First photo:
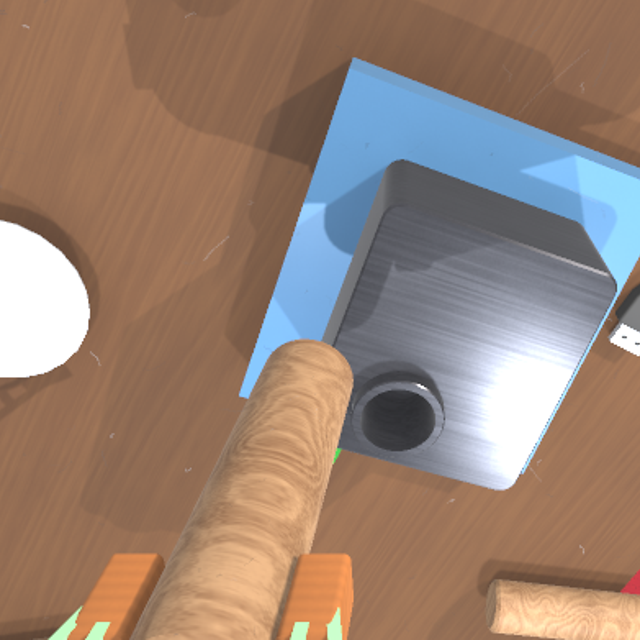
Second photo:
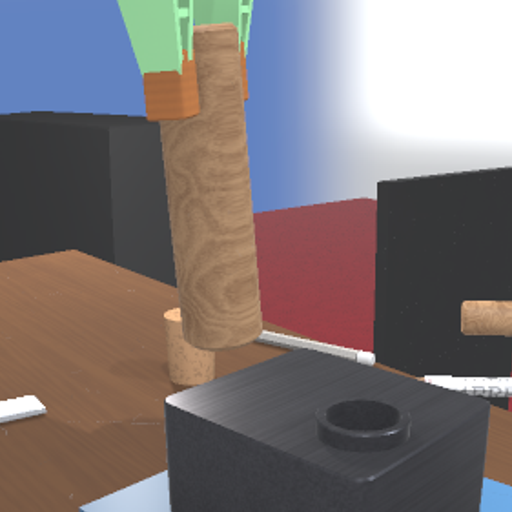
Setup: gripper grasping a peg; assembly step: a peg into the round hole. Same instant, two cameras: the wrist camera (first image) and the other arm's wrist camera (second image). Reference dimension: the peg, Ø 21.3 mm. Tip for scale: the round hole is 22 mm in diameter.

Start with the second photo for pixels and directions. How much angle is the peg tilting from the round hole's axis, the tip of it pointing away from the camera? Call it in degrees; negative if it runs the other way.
3
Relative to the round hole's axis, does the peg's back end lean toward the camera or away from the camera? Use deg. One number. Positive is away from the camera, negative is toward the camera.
-3
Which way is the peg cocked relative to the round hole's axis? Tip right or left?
right
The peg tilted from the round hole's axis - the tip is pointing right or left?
right
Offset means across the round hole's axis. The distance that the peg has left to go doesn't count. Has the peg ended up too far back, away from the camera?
No
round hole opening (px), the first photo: (398, 421)
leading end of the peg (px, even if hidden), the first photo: (309, 375)
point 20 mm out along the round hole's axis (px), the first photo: (397, 467)
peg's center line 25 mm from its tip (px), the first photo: (285, 439)
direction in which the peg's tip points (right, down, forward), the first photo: [0.00, -0.36, 0.93]
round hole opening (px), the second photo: (363, 415)
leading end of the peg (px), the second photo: (223, 338)
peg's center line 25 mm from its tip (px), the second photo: (214, 248)
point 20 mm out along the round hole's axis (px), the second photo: (365, 349)
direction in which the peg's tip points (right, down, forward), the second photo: [0.07, 0.94, 0.33]
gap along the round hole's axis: 25.6 mm
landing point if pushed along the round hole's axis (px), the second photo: (225, 425)
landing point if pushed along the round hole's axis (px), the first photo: (320, 321)
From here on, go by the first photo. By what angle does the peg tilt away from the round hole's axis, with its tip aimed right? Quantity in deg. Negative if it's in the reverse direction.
5
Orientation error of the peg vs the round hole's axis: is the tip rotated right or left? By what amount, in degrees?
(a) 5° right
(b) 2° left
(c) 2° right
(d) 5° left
a
